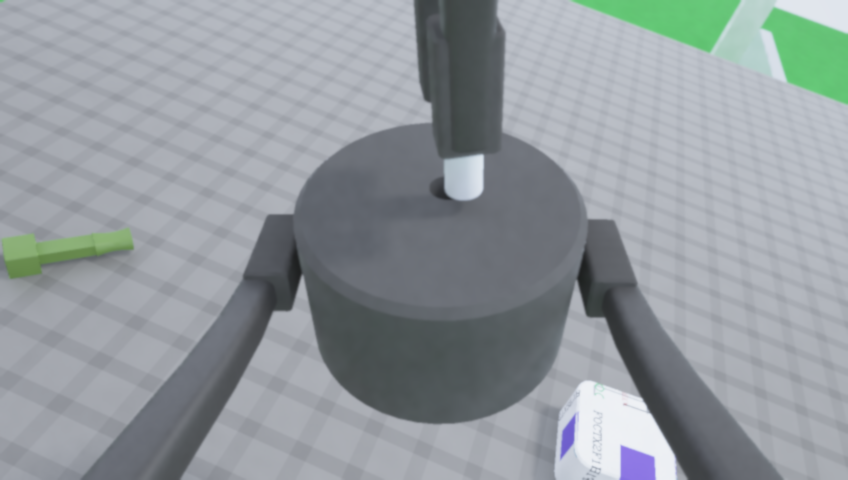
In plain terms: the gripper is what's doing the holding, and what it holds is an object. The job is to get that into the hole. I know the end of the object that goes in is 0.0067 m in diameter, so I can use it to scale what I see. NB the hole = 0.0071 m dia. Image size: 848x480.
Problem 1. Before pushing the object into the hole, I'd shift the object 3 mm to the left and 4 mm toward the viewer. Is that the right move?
Not yet. That move goes the wrong way. Tilt the object's back end 2° to the right, pivoting on its tip. Shift the object 3 mm to the left and 4 mm away from the viewer. Then push it straight in.

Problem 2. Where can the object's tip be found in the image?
(463, 188)

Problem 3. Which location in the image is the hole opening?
(447, 187)

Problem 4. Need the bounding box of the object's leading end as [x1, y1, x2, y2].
[445, 177, 482, 199]

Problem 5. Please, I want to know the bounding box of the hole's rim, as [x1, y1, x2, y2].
[429, 176, 466, 199]

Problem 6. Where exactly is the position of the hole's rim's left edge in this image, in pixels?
(428, 187)

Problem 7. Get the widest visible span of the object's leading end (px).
37

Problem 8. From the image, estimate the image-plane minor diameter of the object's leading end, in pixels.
23

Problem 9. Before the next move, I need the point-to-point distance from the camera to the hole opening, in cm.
12.0 cm

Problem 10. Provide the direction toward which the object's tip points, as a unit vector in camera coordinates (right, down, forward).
[0.05, 0.73, 0.68]

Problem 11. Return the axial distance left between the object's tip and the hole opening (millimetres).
4

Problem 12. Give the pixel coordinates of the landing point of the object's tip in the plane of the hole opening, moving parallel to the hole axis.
(462, 203)
